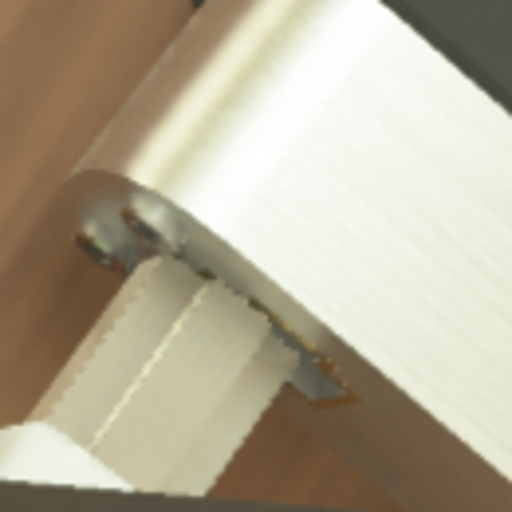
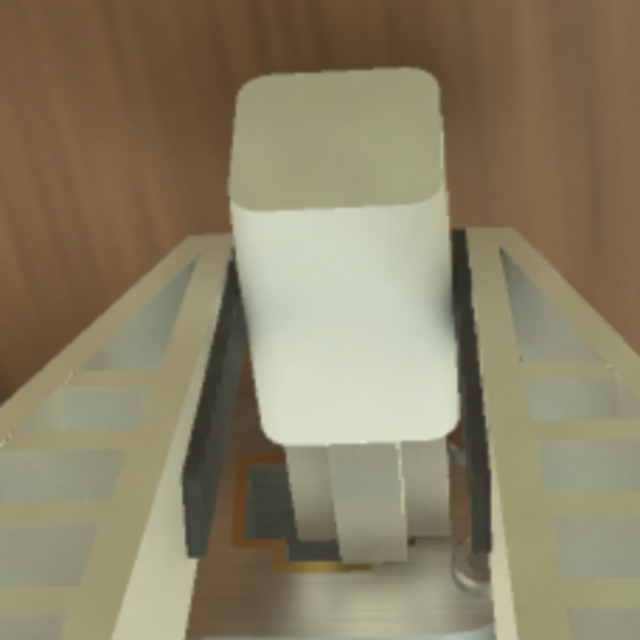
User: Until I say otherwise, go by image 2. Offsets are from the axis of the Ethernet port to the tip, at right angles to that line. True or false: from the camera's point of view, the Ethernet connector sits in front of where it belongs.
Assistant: True
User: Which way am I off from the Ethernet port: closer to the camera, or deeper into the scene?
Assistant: Closer to the camera.
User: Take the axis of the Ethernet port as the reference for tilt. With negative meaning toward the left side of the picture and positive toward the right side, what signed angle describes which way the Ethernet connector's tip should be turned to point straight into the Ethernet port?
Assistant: -1.8°
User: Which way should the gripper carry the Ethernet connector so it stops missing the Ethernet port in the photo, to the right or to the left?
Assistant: It should carry it to the left.
